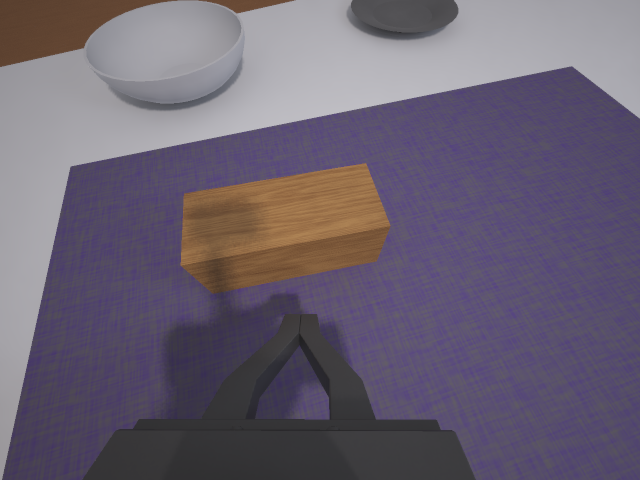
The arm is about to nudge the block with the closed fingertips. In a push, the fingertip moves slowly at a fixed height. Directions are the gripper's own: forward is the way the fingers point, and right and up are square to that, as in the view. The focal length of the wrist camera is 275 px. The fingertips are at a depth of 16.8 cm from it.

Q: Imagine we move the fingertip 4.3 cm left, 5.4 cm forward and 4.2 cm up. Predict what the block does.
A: It slides, and turns clockwise by about 25° (seen from above).

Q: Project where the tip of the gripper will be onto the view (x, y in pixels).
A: (246, 225)

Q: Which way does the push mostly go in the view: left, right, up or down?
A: up

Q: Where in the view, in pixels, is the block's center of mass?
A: (287, 230)

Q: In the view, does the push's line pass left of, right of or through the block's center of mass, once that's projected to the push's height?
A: Left of it

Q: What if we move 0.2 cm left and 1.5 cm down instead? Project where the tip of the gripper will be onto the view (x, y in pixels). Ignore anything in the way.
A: (299, 339)
